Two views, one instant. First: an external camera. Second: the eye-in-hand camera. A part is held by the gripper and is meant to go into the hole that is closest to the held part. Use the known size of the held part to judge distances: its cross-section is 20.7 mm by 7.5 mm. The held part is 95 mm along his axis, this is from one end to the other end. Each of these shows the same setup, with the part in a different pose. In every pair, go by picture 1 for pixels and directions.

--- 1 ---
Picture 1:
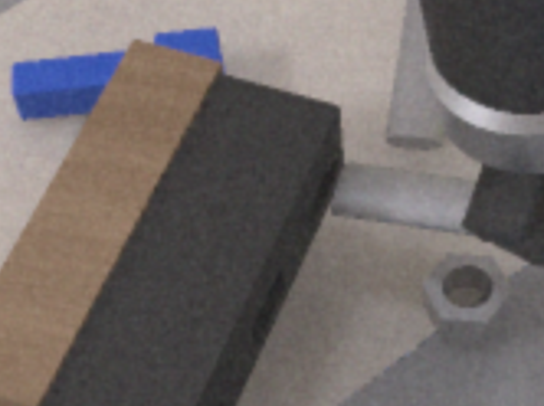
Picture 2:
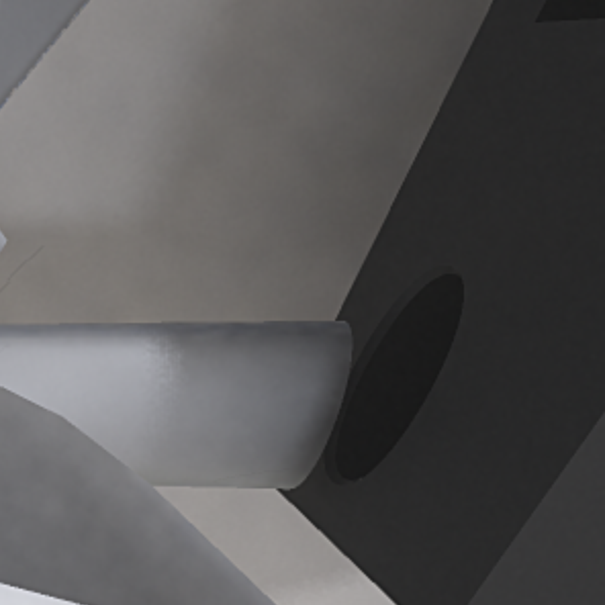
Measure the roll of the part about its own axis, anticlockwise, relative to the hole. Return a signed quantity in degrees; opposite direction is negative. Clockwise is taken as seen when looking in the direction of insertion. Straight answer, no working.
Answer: 3
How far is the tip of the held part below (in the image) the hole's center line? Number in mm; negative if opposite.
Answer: -2.4
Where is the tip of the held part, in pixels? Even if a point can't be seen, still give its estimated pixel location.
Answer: (339, 188)
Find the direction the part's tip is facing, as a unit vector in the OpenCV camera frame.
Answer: [-0.96, -0.15, 0.22]

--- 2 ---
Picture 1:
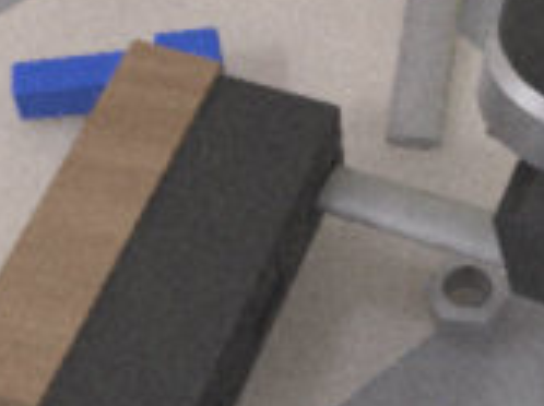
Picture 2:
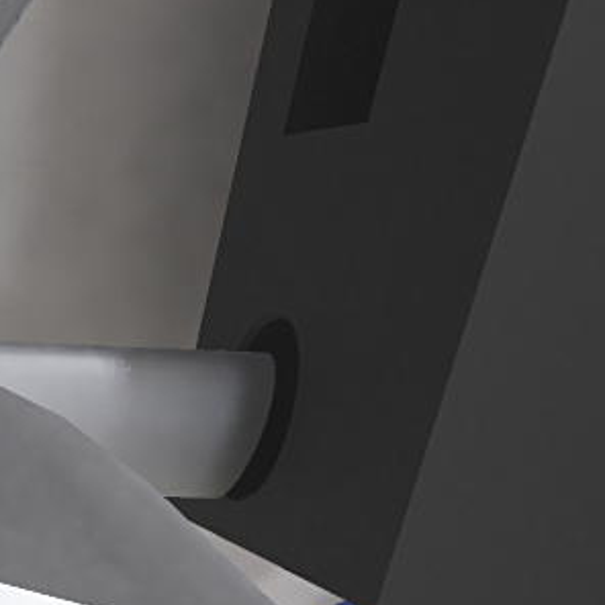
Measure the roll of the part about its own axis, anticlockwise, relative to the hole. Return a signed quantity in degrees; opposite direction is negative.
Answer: -7
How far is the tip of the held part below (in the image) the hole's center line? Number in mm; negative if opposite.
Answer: -1.7
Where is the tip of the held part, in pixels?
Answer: (328, 187)
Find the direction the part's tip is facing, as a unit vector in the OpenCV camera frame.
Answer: [-0.93, -0.29, 0.23]

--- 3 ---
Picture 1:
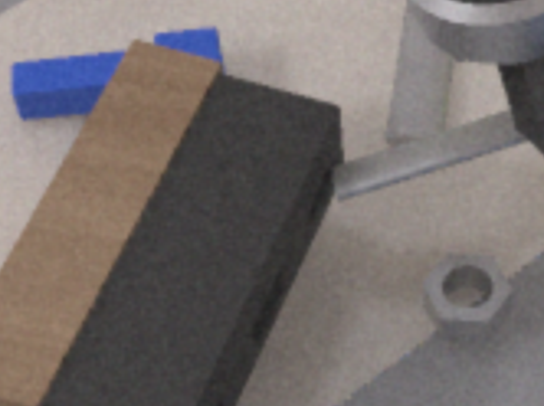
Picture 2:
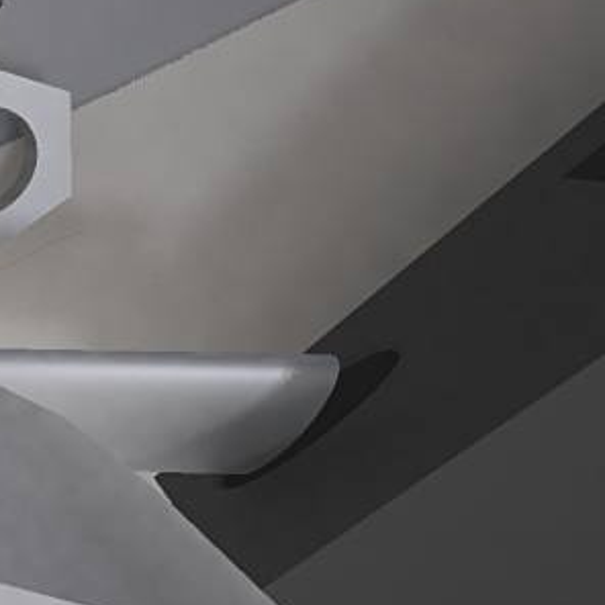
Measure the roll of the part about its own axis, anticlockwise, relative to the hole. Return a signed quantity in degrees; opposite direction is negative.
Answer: -23
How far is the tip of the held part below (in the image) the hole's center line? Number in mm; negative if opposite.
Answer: -3.4
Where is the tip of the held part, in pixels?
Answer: (336, 184)
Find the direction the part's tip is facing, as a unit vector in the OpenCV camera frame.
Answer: [-0.95, 0.30, 0.10]

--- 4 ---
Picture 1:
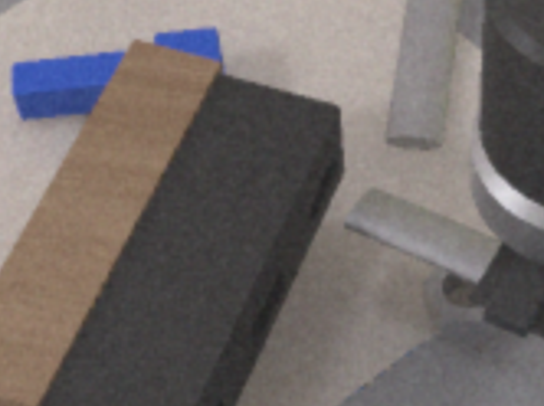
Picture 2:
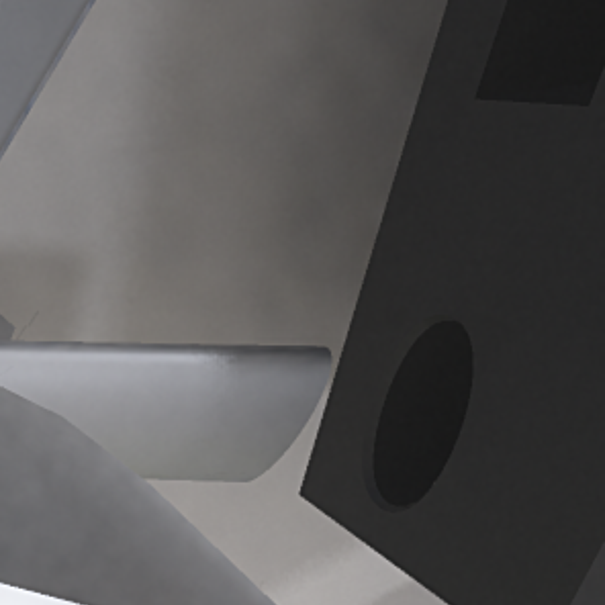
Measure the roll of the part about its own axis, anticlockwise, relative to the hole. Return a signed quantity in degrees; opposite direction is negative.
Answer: -13
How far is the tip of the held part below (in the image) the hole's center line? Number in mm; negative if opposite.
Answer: 1.7
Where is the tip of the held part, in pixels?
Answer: (359, 207)
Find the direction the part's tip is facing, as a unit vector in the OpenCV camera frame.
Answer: [-0.88, -0.38, 0.27]

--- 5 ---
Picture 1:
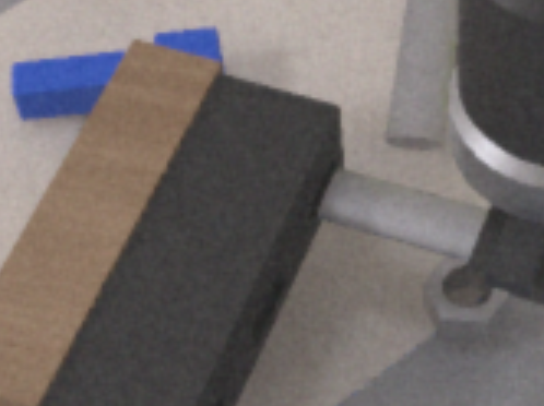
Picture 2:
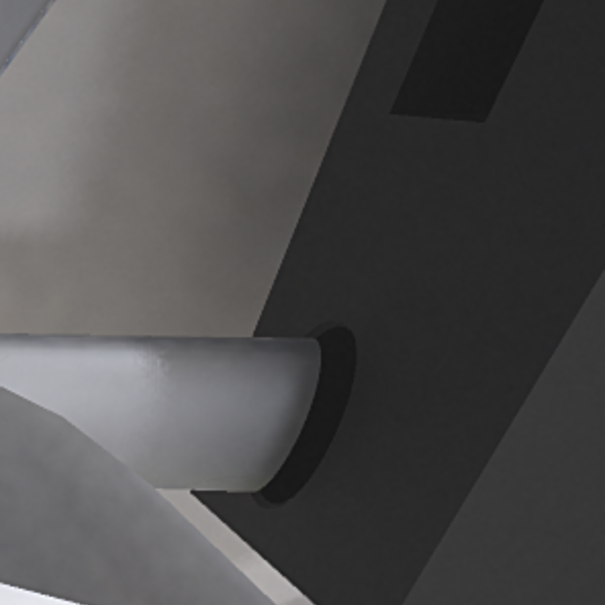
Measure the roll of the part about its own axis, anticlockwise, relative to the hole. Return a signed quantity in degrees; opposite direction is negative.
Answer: 0
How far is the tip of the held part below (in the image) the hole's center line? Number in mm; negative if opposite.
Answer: 0.0
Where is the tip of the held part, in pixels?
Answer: (329, 193)
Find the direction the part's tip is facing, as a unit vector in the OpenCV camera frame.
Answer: [-0.94, -0.27, 0.20]

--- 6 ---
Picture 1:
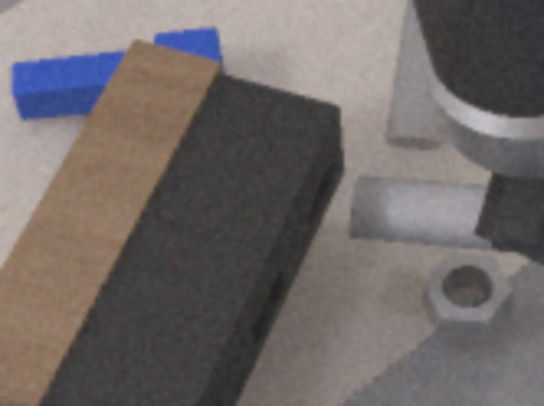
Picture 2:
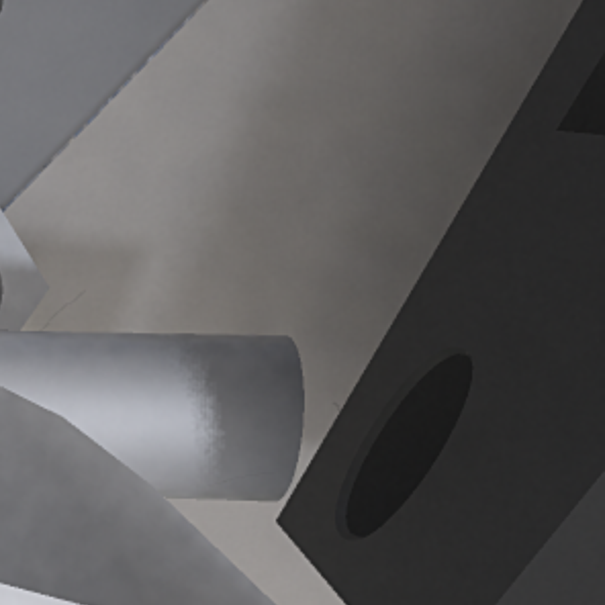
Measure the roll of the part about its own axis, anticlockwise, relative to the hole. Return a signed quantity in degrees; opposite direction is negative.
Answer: 27
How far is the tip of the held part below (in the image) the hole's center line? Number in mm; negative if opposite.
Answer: 1.9
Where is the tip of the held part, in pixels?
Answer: (355, 206)
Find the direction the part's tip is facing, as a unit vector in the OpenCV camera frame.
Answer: [-0.94, -0.09, 0.32]
